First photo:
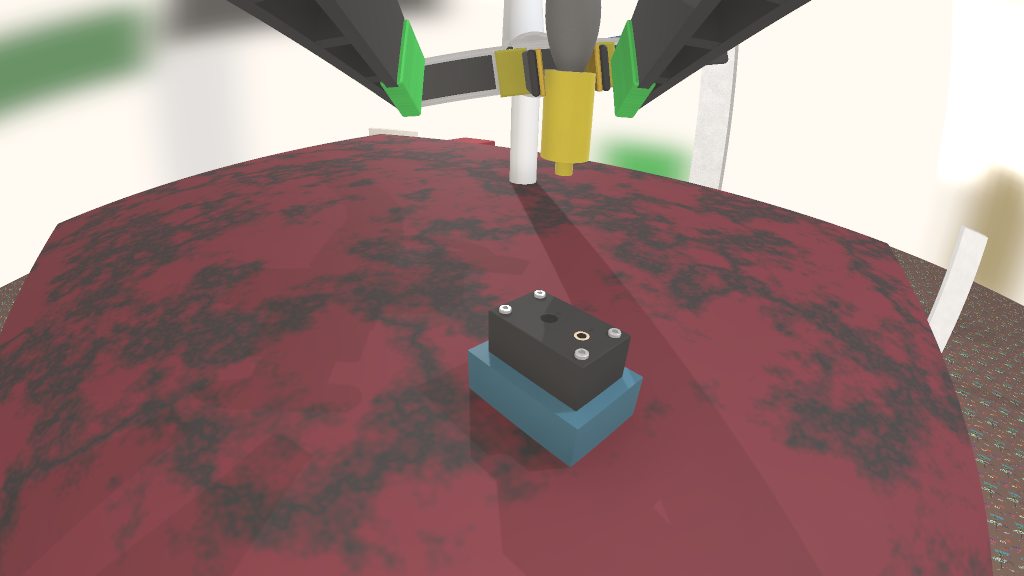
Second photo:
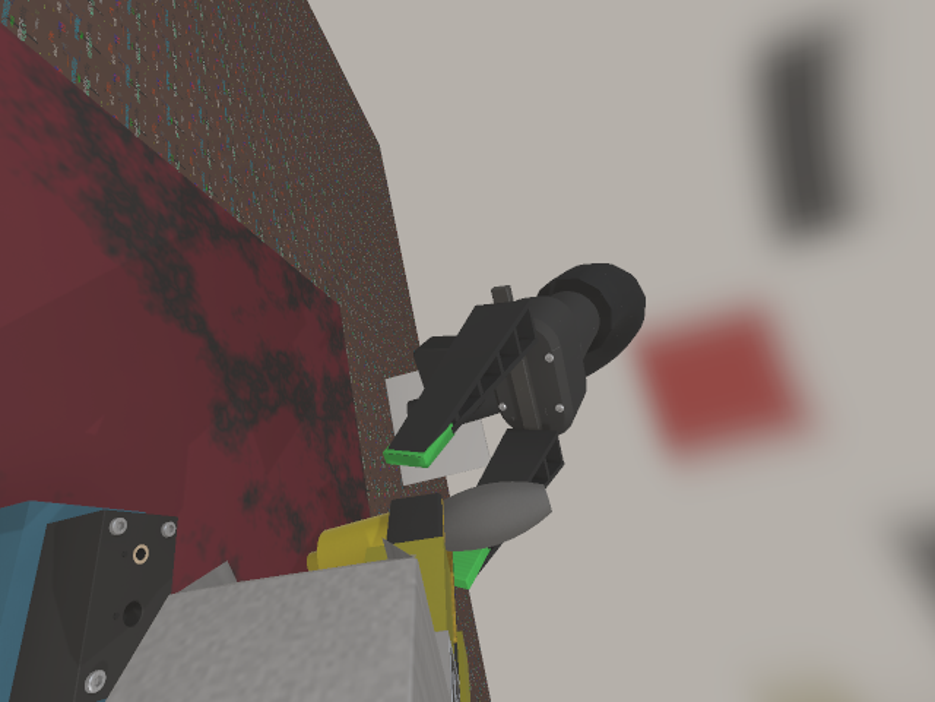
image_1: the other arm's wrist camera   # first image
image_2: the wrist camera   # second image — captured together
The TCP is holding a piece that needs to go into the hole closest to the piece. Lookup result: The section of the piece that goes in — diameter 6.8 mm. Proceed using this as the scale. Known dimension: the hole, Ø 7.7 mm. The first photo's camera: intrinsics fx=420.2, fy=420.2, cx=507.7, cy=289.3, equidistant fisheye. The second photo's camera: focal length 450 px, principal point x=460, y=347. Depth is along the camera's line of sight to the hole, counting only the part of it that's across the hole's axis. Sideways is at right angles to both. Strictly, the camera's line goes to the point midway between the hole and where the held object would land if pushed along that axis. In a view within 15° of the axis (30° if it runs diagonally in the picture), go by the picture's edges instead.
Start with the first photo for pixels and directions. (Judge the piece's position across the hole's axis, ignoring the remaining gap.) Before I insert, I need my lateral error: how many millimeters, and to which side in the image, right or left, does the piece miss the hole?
2 mm, right
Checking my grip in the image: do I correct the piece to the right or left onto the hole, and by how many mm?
Left, 2 mm
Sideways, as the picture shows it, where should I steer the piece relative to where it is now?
Further left
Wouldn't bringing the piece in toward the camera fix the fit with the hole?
No
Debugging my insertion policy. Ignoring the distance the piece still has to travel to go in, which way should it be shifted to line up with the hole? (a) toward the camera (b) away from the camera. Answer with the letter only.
b
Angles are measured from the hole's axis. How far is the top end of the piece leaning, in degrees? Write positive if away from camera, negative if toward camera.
-4°
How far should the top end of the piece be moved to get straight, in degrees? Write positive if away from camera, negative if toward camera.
+4°
